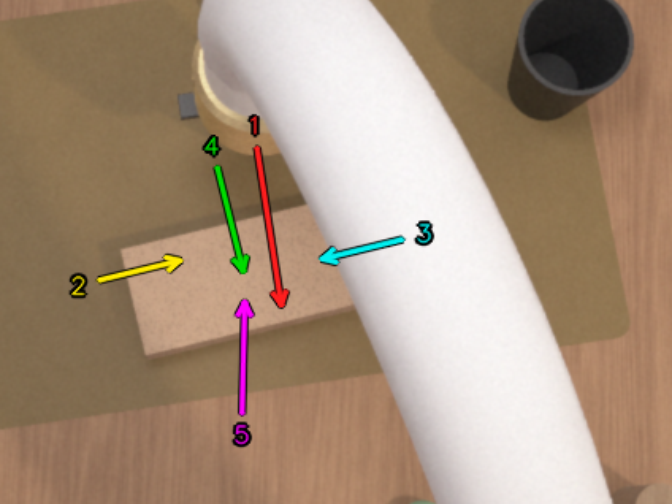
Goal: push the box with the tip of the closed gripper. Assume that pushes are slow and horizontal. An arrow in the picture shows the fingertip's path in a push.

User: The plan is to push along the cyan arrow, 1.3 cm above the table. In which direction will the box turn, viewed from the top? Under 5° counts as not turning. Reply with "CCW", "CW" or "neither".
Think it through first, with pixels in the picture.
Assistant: The push goes from [401, 239] to [322, 258].
In the picture, it goes mostly left.
The center of mass is at [242, 279].
The push's line passes through the center of mass.
Pushing left, through the center of mass, slides it with almost no turn.
Answer: neither
